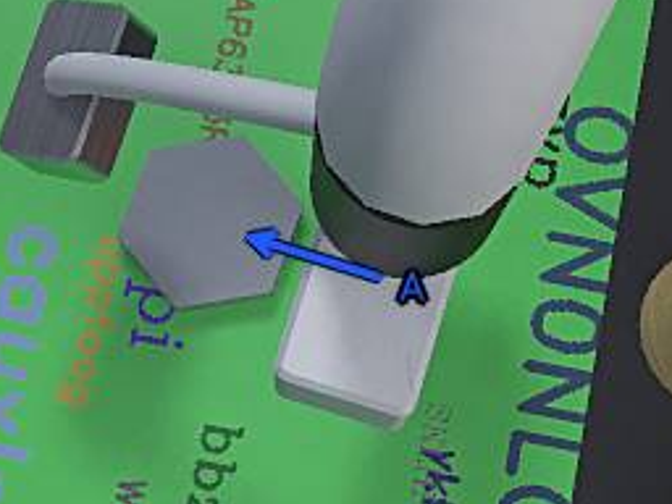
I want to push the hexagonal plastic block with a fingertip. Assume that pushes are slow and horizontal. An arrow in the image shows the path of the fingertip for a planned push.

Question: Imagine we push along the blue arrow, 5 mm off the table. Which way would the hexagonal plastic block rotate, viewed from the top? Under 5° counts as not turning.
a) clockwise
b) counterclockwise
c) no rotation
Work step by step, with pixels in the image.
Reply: The push goes from [377, 276] to [250, 237].
In the image, it goes mostly left.
The center of mass is at [210, 223].
The push's line passes through the center of mass.
Pushing left, through the center of mass, slides it with almost no turn.
Answer: c
